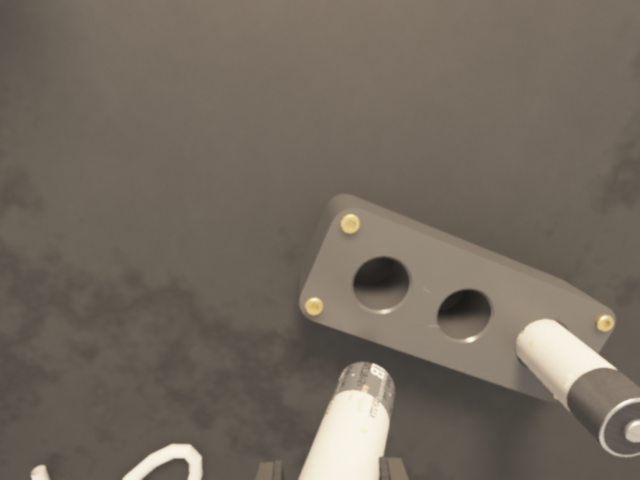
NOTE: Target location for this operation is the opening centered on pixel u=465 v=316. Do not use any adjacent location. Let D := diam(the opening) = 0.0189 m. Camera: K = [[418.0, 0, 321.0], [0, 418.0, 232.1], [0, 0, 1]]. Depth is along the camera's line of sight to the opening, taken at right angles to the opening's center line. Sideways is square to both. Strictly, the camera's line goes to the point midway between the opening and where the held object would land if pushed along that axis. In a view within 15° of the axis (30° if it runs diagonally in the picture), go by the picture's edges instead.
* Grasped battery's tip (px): [366, 386]
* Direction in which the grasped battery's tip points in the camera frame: [0.28, -0.26, 0.93]
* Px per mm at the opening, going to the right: 3.0
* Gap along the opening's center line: 9 mm
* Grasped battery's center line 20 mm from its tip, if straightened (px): [379, 430]
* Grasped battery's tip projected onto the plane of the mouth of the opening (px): [362, 369]

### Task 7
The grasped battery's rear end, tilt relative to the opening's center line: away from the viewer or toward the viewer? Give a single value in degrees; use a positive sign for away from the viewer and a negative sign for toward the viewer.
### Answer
-10

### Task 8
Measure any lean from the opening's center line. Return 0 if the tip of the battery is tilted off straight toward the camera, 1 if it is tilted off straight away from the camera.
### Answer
1

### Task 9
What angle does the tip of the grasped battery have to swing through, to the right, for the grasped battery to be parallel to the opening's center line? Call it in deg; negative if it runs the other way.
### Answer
-17

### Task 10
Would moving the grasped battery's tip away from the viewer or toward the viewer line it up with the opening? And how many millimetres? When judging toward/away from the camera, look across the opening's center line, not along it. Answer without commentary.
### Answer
Toward, 1 mm

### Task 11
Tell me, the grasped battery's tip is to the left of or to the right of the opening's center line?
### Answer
Left

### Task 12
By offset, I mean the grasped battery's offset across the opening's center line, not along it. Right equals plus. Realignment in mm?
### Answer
40 mm
